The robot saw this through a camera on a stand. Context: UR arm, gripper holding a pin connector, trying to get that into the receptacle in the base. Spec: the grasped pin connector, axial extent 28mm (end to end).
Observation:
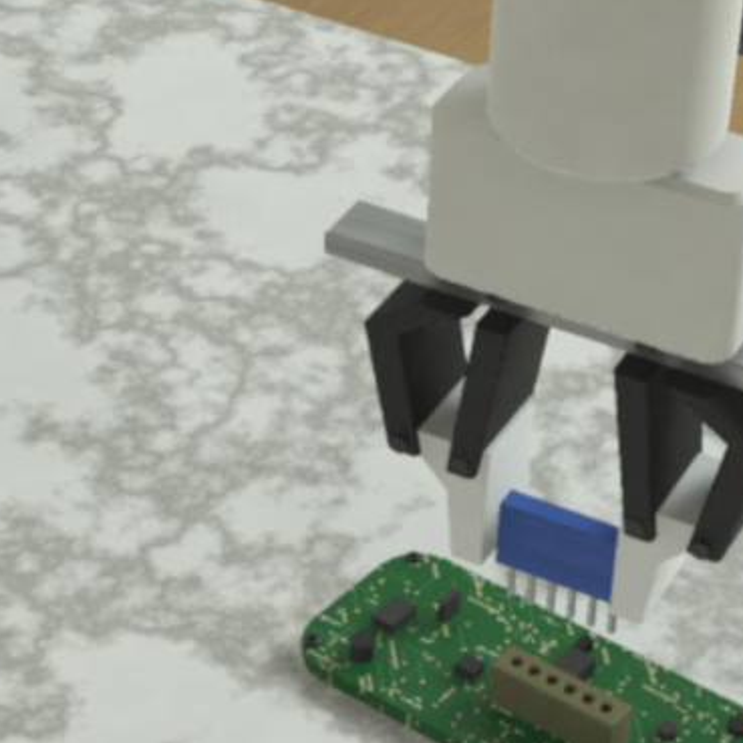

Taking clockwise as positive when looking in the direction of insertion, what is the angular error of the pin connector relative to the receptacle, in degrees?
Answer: -10°
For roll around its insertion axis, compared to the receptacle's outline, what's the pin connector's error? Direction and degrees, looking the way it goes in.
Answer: Counterclockwise 10°
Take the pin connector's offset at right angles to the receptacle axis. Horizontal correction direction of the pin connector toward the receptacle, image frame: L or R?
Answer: R
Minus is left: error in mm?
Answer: -1.0 mm
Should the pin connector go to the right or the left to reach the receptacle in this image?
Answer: The right
